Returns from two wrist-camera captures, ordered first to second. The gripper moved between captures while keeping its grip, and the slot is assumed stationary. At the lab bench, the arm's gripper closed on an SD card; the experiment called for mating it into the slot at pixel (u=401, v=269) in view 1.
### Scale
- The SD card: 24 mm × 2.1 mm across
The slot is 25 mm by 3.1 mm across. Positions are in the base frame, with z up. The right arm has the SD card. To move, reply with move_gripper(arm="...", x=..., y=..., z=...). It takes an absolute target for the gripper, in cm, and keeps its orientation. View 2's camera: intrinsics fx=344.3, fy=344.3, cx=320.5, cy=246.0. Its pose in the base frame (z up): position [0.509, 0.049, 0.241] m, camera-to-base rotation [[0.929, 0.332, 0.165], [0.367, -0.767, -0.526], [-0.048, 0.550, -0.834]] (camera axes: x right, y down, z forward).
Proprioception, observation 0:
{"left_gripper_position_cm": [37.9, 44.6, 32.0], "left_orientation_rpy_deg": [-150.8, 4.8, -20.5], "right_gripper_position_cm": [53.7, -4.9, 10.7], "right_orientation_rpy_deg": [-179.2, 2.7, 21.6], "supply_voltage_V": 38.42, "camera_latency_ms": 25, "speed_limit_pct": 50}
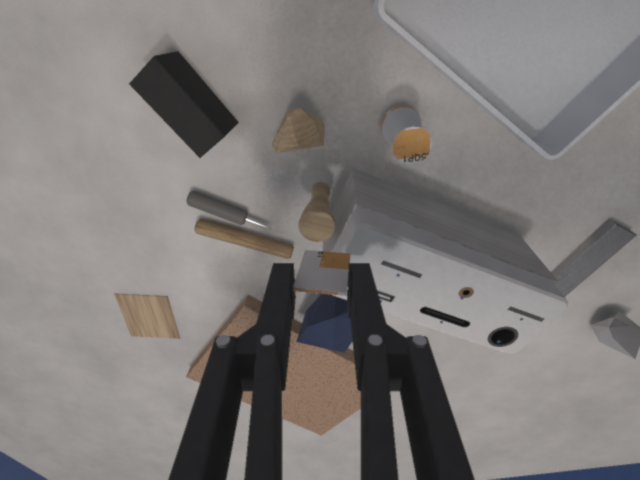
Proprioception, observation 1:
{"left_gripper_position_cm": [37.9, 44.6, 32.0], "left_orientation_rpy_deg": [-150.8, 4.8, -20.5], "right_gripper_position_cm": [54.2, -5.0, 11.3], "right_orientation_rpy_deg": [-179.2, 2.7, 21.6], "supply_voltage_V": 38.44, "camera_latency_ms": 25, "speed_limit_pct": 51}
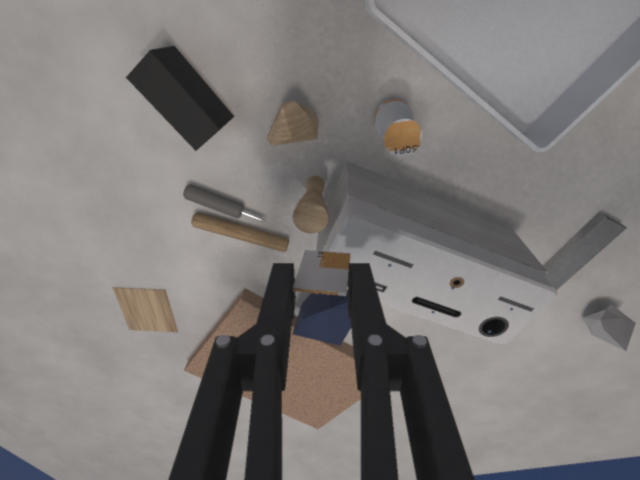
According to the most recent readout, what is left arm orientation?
[-150.8, 4.8, -20.5]
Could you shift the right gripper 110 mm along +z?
move_gripper(arm="right", x=54.2, y=-5.0, z=22.3)
